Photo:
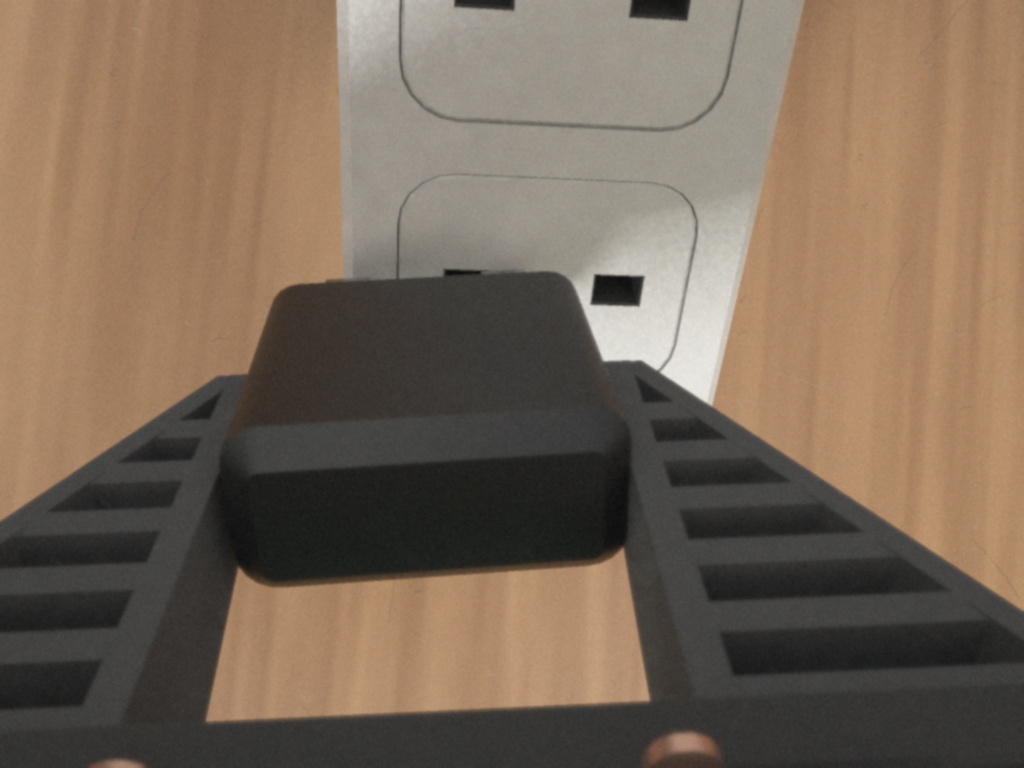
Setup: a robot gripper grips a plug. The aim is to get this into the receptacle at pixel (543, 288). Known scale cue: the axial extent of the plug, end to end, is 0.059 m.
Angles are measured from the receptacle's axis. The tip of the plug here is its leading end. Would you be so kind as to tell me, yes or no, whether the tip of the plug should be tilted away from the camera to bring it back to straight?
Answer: No
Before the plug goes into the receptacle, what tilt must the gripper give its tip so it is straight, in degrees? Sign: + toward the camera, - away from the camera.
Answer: +8°
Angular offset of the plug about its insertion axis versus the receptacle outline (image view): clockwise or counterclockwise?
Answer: counterclockwise
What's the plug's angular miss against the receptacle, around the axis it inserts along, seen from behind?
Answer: 5 degrees counterclockwise
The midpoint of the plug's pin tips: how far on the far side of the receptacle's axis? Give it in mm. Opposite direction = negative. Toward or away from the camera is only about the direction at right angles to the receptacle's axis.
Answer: -3.0
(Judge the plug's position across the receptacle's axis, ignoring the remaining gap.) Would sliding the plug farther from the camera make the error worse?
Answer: No
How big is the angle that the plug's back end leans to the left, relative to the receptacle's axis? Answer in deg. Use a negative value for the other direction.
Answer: -2
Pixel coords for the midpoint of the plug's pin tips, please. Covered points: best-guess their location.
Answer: (426, 286)
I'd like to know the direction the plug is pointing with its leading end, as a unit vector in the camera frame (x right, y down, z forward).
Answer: [-0.08, -0.45, 0.89]
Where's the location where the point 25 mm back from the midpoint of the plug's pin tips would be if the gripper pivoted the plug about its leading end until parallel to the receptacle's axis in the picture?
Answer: (425, 385)
